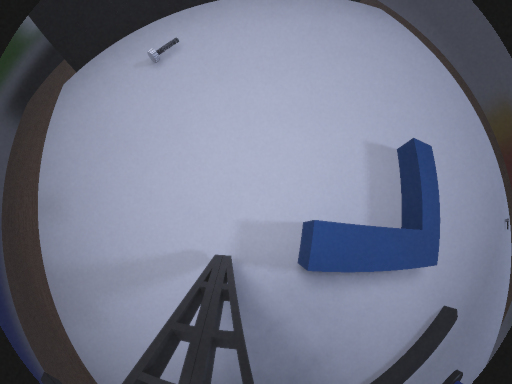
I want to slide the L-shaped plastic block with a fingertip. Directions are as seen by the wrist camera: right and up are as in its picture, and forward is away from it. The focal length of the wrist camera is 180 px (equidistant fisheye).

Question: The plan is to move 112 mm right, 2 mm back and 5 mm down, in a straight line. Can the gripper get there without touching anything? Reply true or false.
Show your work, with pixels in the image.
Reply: Path of the gripper's tip: [223, 260] to [389, 256]
Height above the table: 9 mm to 9 mm
After 39 mm, a finger hits the L-shaped plastic block at [305, 269].
Answer: false
